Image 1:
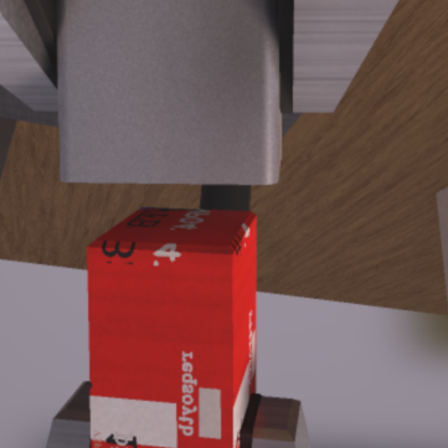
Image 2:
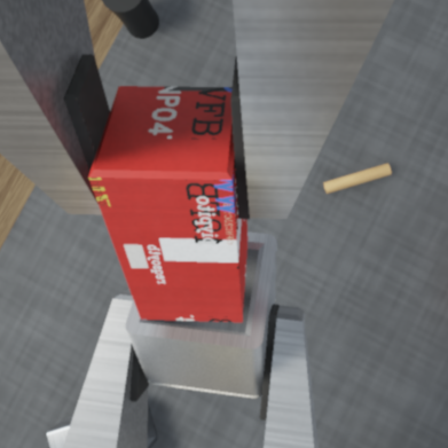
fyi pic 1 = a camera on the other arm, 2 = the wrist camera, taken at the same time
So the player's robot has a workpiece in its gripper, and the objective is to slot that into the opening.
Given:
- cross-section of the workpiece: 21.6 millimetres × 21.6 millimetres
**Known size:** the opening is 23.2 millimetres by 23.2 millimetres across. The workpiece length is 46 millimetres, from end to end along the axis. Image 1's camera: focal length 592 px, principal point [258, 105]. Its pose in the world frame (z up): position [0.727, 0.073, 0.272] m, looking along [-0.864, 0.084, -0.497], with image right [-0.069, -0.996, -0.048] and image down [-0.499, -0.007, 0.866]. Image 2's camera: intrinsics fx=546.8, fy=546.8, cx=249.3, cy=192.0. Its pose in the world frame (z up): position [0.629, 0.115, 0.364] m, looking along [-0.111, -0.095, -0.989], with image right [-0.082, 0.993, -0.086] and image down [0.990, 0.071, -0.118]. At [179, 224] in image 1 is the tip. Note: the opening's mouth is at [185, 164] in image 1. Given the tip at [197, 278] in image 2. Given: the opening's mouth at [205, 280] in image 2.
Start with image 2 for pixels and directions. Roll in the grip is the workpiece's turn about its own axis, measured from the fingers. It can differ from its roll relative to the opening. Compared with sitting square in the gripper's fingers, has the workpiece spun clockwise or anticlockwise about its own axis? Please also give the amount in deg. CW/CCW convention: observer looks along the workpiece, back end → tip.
0°

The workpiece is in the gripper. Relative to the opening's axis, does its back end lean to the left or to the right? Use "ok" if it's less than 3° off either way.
ok

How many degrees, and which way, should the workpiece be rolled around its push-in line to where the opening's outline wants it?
6° clockwise.

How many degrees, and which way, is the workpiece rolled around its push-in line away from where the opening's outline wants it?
6° counterclockwise.

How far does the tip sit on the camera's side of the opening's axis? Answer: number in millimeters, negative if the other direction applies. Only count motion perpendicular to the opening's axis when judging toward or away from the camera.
+5
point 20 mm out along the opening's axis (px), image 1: [186, 280]
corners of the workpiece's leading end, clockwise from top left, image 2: [160, 241], [244, 243], [239, 320], [145, 317]
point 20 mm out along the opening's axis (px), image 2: [196, 231]
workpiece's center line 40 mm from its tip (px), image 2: [174, 152]
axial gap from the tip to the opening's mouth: 9 mm
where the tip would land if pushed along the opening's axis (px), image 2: [201, 298]
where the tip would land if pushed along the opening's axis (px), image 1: [179, 169]
